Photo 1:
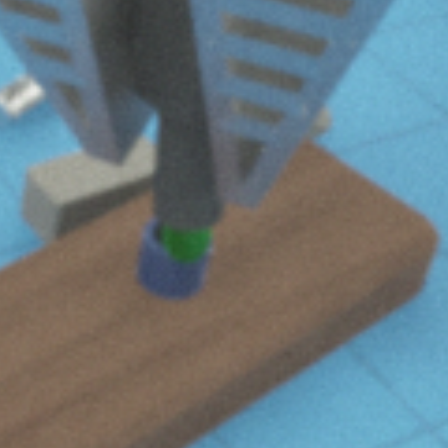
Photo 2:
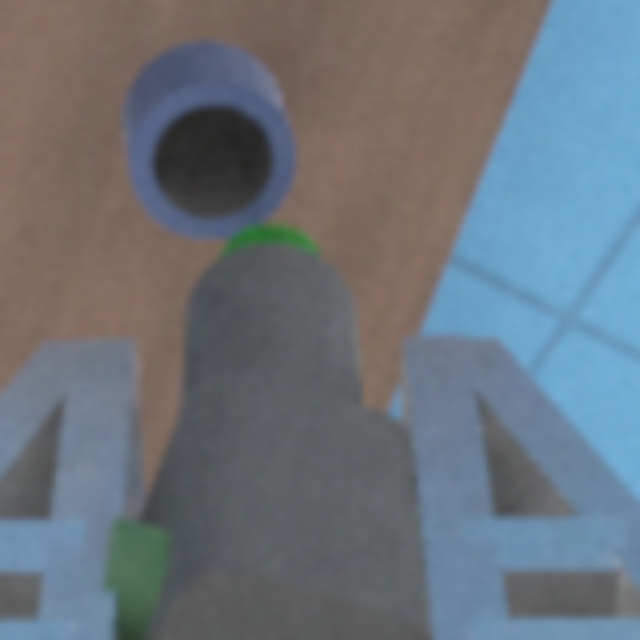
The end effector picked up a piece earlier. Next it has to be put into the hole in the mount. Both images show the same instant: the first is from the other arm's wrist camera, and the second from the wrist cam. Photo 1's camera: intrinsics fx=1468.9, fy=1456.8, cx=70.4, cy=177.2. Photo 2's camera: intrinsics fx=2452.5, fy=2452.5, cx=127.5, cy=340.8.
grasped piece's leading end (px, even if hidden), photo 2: [269, 260]
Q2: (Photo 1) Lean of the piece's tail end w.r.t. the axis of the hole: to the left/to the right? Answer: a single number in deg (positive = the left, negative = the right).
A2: 6
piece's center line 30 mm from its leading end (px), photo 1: [197, 72]
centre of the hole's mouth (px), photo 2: [213, 162]
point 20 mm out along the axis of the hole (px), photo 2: [244, 295]
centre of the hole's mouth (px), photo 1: [178, 236]
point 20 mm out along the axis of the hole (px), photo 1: [202, 124]
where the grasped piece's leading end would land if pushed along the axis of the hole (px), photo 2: [265, 243]
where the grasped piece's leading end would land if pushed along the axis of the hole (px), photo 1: [182, 265]
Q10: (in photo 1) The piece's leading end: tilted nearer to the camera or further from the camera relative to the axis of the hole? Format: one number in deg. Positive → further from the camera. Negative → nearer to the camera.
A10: 1
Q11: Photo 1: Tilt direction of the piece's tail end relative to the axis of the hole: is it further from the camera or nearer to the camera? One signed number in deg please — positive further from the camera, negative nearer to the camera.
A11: -1
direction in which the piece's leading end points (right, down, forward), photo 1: [0.00, 0.78, 0.62]
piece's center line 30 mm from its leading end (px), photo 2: [273, 529]
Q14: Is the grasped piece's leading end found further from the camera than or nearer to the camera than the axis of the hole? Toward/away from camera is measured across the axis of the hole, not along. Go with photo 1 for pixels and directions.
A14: nearer
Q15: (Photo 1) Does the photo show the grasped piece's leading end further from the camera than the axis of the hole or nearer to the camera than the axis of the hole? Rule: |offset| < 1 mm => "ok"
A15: nearer
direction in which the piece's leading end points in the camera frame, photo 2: [0.05, -0.47, 0.88]
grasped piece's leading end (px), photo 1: [185, 251]
